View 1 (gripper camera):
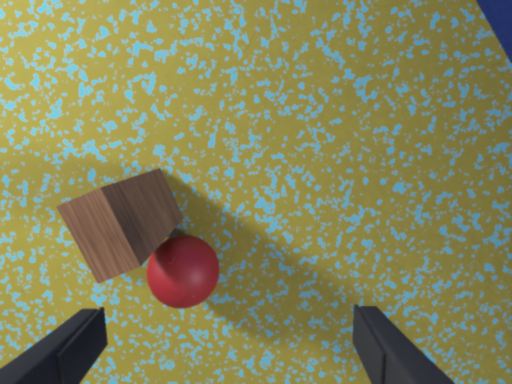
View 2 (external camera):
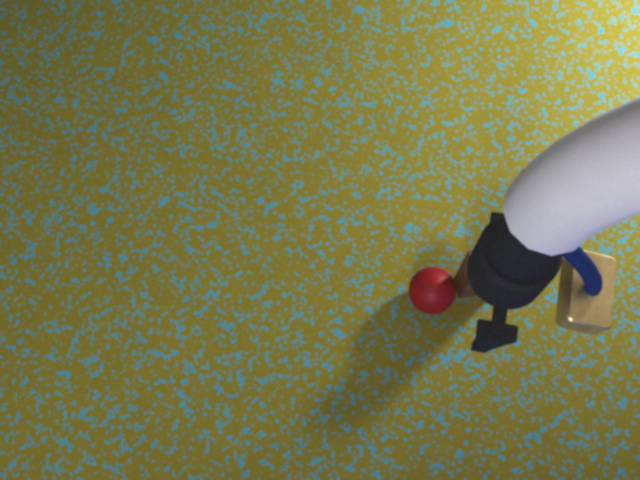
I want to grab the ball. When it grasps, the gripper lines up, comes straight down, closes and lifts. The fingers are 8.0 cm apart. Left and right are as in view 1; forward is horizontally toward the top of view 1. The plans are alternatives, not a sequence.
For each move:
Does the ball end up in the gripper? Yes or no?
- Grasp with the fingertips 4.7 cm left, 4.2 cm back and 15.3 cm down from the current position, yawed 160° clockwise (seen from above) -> Yes
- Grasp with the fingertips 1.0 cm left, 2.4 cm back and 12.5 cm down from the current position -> No
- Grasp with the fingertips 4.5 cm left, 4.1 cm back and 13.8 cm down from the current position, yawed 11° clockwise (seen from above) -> Yes
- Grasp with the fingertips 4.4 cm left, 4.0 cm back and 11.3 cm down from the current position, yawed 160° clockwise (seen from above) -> No
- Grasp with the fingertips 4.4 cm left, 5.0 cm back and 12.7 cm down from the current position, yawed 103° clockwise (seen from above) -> Yes
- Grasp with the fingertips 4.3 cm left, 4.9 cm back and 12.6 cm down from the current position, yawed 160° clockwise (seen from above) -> Yes
